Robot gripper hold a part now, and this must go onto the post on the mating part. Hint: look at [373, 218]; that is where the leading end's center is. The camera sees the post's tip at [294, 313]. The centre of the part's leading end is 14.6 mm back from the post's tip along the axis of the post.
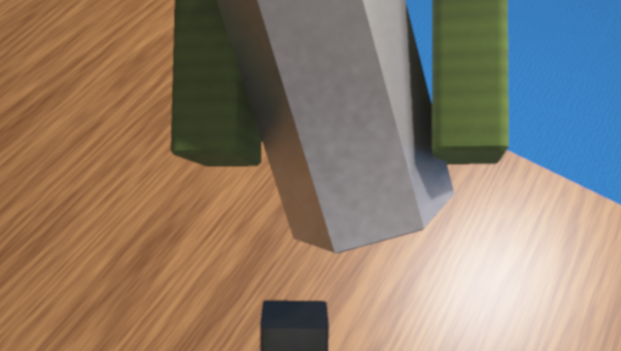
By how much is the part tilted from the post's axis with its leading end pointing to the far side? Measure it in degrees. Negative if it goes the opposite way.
1
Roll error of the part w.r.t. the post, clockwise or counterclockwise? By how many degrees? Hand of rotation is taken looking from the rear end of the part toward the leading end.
1° clockwise
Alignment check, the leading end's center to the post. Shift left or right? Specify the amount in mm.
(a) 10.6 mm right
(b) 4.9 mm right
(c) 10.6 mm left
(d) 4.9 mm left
c
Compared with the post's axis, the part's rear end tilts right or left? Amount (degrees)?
18° left
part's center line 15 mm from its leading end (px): [343, 113]
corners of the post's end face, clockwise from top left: [262, 299], [326, 300], [329, 329], [259, 328]
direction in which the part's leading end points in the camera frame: [0.29, 0.92, 0.26]
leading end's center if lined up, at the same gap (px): [296, 215]
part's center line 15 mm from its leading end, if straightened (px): [378, 108]
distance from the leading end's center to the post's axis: 10.6 mm
